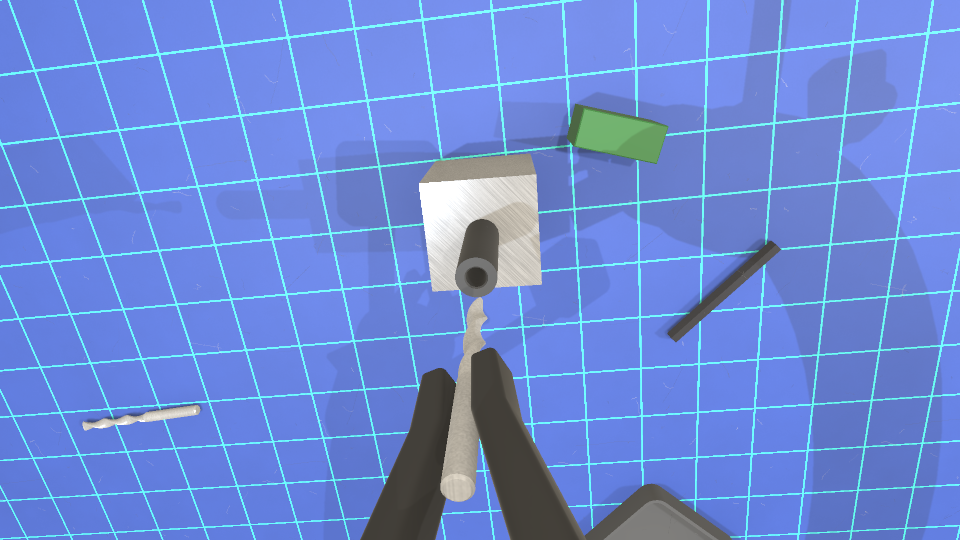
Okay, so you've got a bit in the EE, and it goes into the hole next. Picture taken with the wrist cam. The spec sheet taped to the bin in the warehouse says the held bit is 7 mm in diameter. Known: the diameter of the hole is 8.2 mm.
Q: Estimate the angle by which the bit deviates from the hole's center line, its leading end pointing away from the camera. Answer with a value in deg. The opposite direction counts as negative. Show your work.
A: Leading end at (478, 306)
50 mm back along its center line: (469, 383)
If it were straight, that would be at (469, 383)
The difference has a component of 0.0 px farther from the camera
At about 3.26 px/mm, that's 0.0 / 3.26 = 0.0 mm
Its rear end leans asin(0.0 / 50) = 0° that way
=> 0
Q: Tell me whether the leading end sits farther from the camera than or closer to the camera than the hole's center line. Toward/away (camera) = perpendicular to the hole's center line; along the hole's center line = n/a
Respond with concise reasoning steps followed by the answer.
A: Leading end at (478, 306), hole at (476, 277)
Gap along the axis ≈ 24.8 mm
Pushed straight in, it lands at (481, 280)
Its miss has a component of 1.9 px farther from the camera
Scale that way ≈ 2.37 px/mm
Offset = 1.9 / 2.37 = 0.8 mm
=> farther
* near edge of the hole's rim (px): (477, 268)
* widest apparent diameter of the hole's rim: 21 px
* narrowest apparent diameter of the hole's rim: 19 px
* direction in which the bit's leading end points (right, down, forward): [0.04, -0.35, 0.94]
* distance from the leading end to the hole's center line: 2.3 mm
